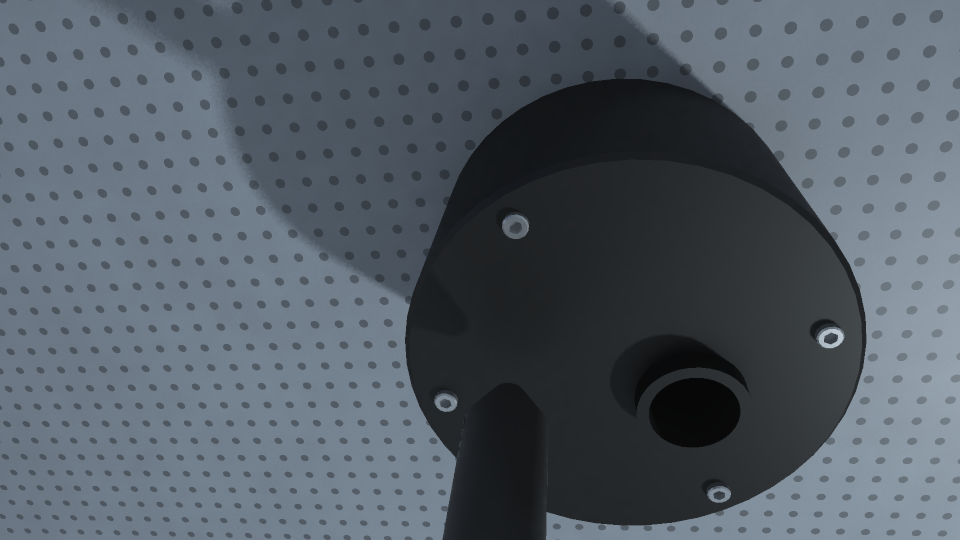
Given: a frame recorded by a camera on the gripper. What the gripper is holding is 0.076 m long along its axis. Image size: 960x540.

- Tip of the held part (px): [508, 397]
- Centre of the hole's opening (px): [694, 413]
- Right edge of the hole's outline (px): [740, 412]
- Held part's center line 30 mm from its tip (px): [497, 504]
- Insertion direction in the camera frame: [0.11, -0.48, 0.87]
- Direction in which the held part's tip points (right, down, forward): [0.10, -0.46, 0.88]
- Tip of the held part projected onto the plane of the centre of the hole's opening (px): [511, 376]

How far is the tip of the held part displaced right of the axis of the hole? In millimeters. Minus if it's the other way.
-38.7

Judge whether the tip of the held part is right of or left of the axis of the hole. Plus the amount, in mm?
Left, 38.7 mm

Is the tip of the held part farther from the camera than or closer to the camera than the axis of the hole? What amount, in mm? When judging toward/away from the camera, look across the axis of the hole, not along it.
Closer, 11.4 mm

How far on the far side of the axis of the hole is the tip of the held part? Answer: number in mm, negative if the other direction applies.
-11.4

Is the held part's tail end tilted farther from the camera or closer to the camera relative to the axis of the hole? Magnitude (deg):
Closer, 1°

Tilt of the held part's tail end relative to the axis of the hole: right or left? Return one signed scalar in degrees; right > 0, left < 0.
+1

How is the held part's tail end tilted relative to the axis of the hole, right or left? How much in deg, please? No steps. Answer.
Right, 1°
